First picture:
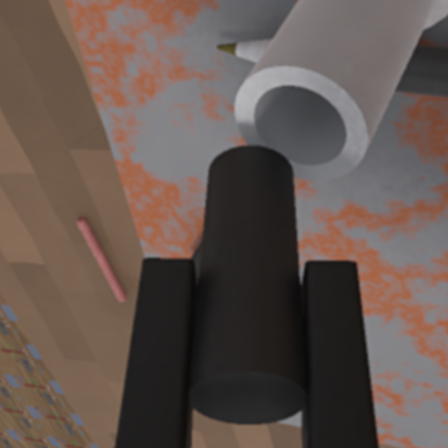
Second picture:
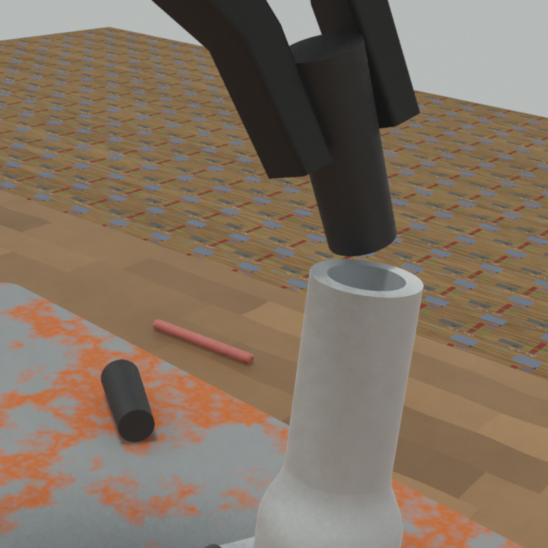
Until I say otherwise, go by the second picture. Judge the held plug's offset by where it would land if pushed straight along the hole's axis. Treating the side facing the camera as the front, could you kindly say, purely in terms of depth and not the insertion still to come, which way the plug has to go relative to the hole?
Toward the front
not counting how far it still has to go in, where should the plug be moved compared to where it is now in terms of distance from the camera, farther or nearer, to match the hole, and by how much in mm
nearer, 10.8 mm
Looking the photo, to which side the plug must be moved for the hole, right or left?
Right
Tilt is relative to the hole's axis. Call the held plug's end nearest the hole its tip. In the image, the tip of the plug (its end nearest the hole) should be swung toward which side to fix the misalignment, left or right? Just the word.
left
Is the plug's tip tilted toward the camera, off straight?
No.
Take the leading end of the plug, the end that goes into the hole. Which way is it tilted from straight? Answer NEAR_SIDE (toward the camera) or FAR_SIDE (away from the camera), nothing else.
FAR_SIDE
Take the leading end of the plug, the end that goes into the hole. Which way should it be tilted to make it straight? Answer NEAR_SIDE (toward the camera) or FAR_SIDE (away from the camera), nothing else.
NEAR_SIDE
